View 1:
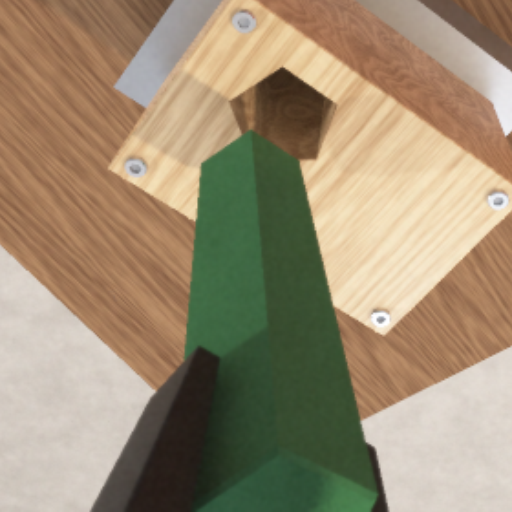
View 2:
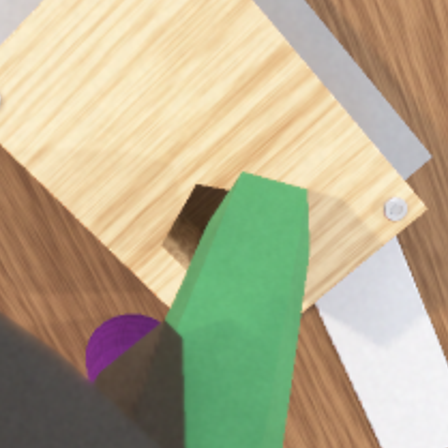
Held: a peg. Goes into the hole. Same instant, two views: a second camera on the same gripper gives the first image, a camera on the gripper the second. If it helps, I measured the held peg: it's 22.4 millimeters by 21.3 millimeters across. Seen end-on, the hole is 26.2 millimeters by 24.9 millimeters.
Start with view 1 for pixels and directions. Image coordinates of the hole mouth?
(283, 119)
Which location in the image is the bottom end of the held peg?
(250, 175)
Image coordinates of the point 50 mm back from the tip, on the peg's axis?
(259, 300)
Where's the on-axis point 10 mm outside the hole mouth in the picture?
(278, 138)
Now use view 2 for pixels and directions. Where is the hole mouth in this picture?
(221, 237)
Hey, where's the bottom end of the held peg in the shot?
(263, 221)
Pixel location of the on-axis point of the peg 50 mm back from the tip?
(230, 333)
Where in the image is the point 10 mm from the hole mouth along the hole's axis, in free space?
(224, 252)
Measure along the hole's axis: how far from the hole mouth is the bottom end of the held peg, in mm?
12.0 mm
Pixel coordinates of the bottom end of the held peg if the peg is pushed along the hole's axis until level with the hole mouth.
(258, 205)
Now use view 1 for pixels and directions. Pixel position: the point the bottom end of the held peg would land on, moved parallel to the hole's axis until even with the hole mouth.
(257, 150)
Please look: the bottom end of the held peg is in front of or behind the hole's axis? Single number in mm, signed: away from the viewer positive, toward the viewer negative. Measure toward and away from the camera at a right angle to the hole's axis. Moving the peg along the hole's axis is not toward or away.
10.3
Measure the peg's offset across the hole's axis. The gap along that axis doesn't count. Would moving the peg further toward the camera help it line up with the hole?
Yes
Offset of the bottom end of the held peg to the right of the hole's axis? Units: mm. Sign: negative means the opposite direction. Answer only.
-4.1
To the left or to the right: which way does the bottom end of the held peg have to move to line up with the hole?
right
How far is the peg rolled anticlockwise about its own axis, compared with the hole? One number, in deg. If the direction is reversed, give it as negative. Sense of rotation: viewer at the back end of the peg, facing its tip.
-2
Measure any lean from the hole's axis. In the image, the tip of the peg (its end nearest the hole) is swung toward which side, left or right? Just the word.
left
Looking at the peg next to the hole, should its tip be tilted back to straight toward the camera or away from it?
Its tip should be tilted back toward the camera.
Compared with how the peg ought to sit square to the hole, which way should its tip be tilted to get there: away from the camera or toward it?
Toward it
